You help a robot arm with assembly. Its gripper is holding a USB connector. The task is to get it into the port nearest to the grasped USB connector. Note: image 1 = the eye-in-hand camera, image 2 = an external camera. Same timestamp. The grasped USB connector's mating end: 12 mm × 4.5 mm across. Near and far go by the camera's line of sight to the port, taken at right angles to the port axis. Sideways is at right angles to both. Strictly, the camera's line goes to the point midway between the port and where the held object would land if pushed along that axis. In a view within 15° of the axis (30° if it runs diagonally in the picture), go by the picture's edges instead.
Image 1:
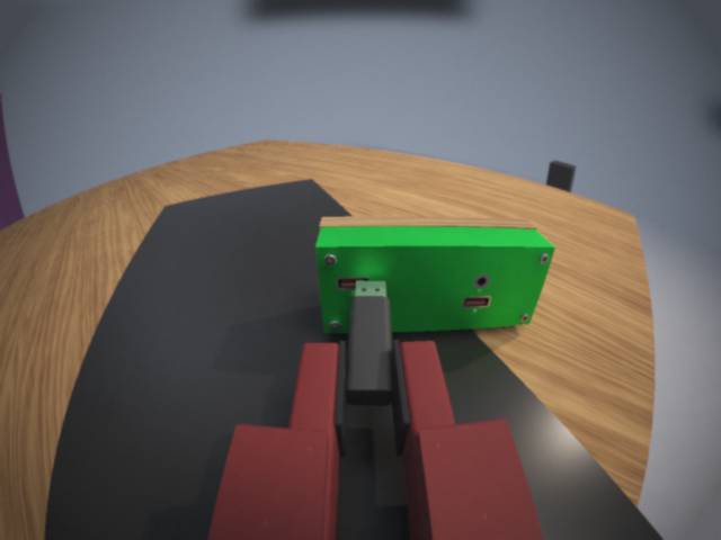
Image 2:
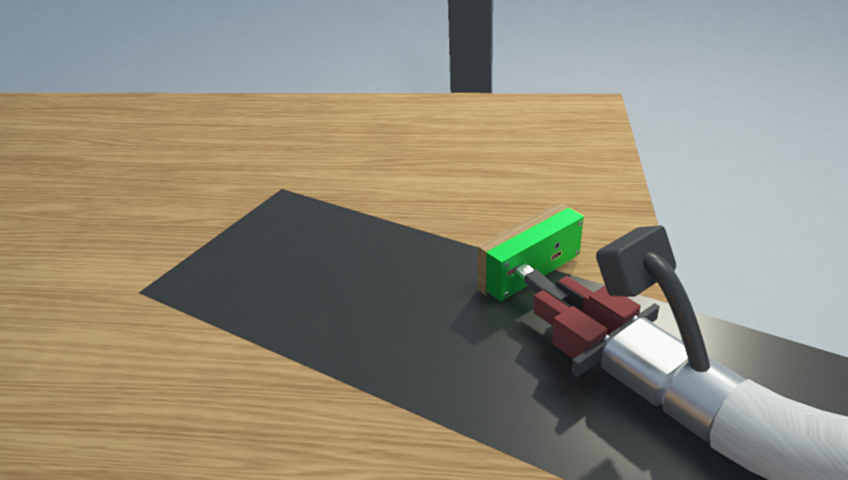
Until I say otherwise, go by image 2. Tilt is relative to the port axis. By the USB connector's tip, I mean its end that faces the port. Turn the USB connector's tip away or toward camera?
away
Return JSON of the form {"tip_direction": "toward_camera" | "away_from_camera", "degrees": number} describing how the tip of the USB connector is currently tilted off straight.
{"tip_direction": "toward_camera", "degrees": 3}
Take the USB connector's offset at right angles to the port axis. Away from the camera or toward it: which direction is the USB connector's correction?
Toward the camera.
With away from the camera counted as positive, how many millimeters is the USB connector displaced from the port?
4 mm
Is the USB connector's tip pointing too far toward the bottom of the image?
No
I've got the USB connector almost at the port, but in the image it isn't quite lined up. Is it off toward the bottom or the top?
top
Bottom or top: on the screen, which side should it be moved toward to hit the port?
bottom
